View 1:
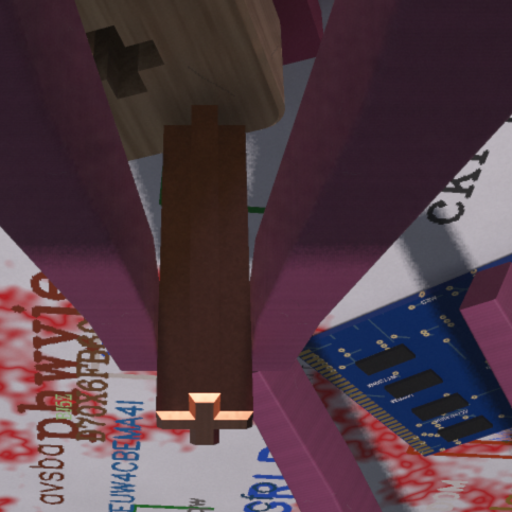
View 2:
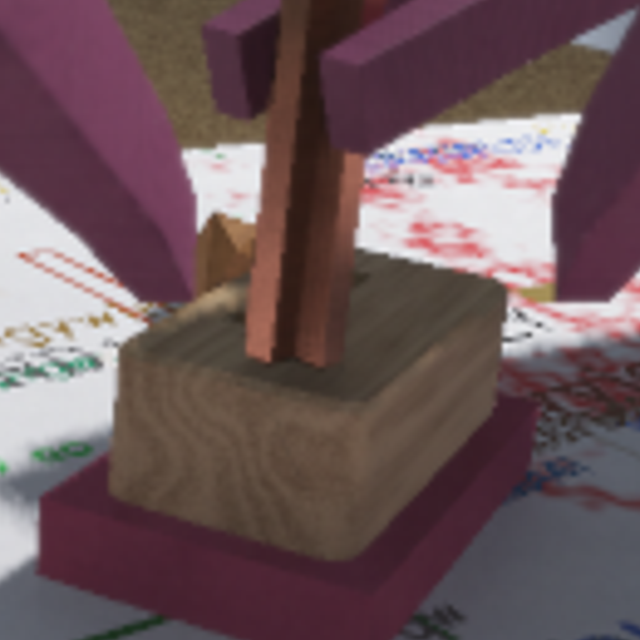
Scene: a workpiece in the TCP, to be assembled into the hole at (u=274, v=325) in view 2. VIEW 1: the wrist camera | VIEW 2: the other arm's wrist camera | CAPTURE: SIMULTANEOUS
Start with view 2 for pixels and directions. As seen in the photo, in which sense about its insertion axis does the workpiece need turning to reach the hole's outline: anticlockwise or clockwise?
anticlockwise
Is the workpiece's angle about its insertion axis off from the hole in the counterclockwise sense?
No.
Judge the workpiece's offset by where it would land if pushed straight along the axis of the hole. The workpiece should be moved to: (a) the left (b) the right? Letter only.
a
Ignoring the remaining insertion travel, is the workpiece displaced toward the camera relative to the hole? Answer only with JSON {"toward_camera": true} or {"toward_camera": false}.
{"toward_camera": true}
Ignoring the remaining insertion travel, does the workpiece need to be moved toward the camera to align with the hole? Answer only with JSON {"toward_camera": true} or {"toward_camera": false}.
{"toward_camera": false}
